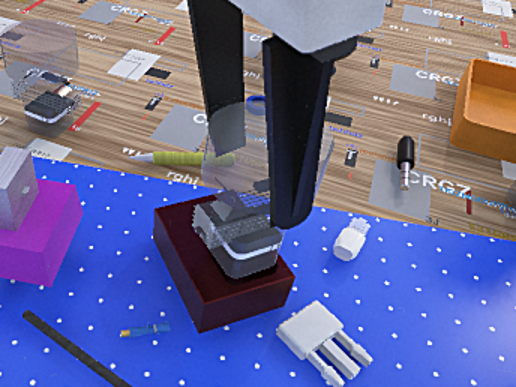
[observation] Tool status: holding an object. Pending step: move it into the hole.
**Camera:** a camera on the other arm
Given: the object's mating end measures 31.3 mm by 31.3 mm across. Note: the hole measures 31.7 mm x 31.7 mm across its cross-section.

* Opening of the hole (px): [242, 256]
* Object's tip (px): [239, 253]
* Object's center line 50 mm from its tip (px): [256, 185]
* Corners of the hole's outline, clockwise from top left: [205, 243], [253, 230], [280, 270], [229, 285]
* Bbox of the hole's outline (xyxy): [205, 230, 280, 285]
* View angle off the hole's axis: 40.5°
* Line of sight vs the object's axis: 44.6°
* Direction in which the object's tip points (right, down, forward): [-0.05, 0.76, 0.65]
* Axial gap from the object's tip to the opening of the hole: 3.7 mm
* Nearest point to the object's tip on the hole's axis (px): [243, 252]
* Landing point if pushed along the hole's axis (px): [238, 257]
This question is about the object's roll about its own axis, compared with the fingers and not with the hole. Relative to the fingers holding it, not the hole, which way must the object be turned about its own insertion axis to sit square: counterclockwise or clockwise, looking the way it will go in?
Clockwise
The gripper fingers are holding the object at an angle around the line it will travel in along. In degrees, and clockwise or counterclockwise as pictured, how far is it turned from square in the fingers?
4.0 degrees, counterclockwise
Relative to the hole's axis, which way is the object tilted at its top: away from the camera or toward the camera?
Away
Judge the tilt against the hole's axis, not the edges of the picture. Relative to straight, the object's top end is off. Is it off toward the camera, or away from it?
away
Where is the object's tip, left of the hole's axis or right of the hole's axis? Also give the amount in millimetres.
Left, 1.6 mm
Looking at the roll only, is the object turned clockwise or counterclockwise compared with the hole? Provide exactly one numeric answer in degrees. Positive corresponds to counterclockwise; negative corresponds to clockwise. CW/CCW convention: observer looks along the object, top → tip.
4.0
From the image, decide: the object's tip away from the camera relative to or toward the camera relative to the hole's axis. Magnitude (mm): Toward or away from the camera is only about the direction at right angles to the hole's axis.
Toward, 1.5 mm
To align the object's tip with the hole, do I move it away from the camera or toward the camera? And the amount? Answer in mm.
Away, 1.5 mm
